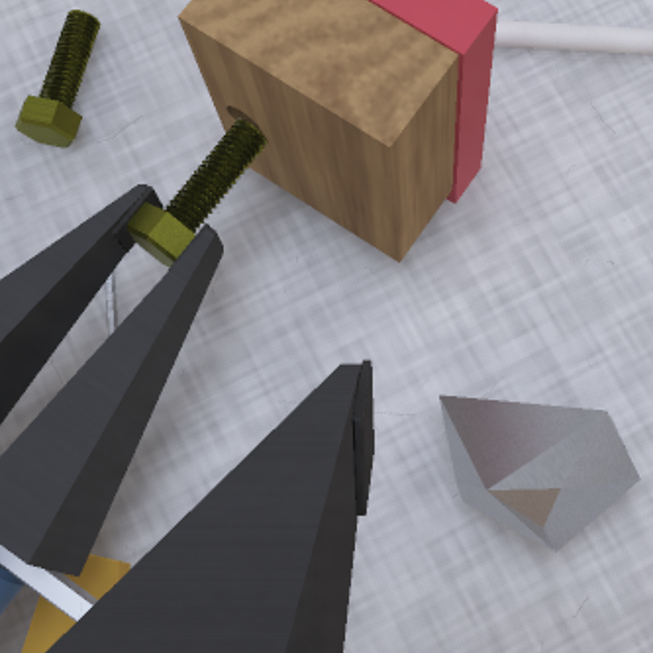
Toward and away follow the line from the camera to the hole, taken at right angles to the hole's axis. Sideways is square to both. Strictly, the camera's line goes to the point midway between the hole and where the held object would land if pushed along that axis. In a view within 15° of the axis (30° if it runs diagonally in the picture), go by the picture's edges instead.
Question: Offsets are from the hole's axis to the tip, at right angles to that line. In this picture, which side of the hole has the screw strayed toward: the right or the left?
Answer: It has strayed toward the right.

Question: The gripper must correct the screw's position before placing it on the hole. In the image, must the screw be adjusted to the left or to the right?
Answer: To the left
